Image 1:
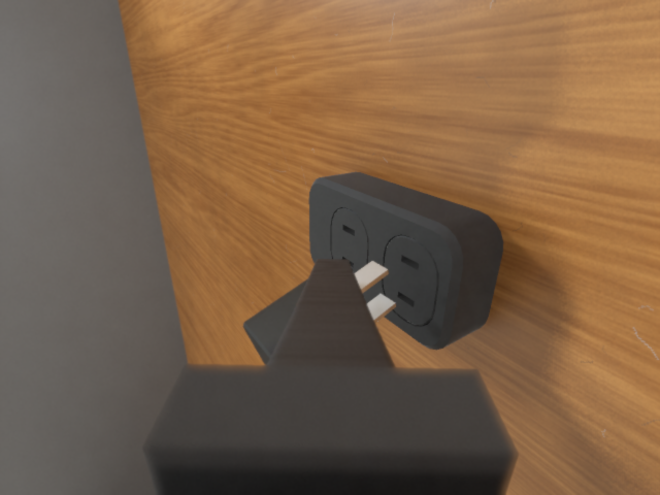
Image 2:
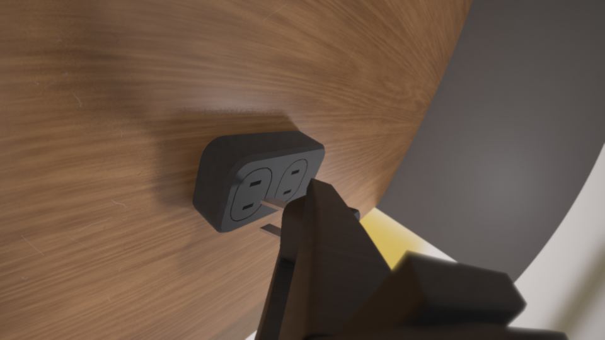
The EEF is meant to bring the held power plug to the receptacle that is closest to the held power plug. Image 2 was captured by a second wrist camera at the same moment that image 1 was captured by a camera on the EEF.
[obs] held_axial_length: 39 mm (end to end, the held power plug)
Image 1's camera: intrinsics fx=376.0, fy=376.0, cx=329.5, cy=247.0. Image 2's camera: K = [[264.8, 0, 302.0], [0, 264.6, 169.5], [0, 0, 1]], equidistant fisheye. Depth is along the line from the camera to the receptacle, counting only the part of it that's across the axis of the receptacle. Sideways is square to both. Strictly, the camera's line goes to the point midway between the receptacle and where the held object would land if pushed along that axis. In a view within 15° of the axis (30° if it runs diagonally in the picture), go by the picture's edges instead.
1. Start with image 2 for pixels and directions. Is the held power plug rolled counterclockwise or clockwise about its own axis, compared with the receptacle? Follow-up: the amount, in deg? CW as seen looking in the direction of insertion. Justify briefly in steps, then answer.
Across its leading end, its midline runs from (263, 228) to (265, 198)
Matched to the receptacle, that would run from (263, 228) to (265, 198)
So it's rolled about 0°
Final answer: 0°

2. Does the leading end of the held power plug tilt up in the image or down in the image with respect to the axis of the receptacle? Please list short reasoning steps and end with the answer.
Leading end at (264, 213)
10 mm back along its center line: (282, 220)
If it were straight, that would be at (281, 227)
The difference has a component of 5.9 px up in the image
At about 2.43 px/mm, that's 5.9 / 2.43 = 2.4 mm
Its tail end leans asin(2.4 / 10) = 14° that way, so its leading end points down in the image
Final answer: down

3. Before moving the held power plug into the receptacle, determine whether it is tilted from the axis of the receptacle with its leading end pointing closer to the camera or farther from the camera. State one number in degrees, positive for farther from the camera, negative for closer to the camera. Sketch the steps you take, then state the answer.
If it were straight, the held power plug would be seen about 65° from end-on
It's seen about 53° from end-on
Its tail end leans 65 - 53 = 12° closer to the camera, so its leading end points farther from the camera
Final answer: 12
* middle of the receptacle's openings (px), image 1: (407, 281)
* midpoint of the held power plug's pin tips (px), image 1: (385, 283)
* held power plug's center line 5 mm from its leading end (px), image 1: (372, 293)
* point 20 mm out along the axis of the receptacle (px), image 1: (355, 301)
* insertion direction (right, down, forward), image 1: [0.83, -0.23, 0.51]
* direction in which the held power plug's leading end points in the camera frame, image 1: [0.78, -0.51, 0.36]
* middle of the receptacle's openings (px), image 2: (251, 195)
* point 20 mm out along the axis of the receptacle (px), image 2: (284, 222)
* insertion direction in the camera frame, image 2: [-0.76, -0.51, 0.41]
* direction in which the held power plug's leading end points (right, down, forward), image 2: [-0.82, -0.21, 0.53]
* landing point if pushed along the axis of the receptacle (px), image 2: (248, 200)
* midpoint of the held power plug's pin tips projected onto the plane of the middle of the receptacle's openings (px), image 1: (410, 274)

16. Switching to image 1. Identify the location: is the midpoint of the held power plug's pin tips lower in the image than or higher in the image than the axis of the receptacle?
higher
